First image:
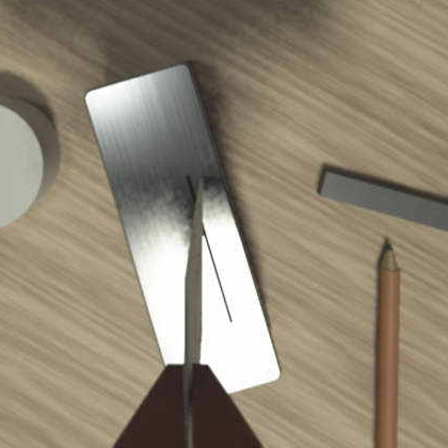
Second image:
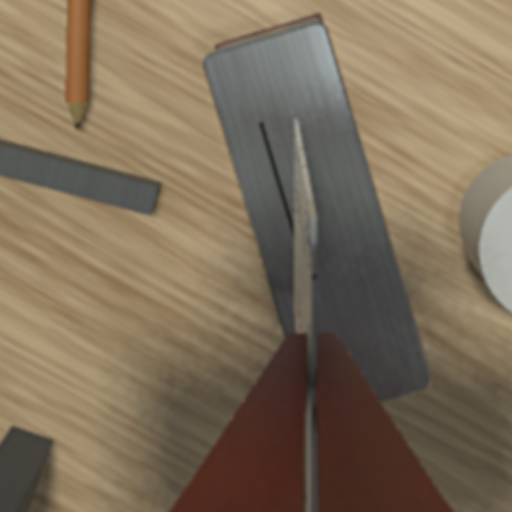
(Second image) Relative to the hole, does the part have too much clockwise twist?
Yes.
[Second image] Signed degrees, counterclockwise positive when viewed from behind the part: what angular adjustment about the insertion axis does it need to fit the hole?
+16.7
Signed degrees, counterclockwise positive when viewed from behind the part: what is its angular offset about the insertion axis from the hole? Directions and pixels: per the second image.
-16.7
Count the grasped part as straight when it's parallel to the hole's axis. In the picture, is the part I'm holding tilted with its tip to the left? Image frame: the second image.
Yes
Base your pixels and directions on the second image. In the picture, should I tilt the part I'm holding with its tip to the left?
No
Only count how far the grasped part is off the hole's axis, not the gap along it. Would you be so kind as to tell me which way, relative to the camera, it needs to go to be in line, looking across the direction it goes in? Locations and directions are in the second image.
Away from the camera
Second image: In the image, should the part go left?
Yes
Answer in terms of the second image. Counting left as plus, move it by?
2.8 mm
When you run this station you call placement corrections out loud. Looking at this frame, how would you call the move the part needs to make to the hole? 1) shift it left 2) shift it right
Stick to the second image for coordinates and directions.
1
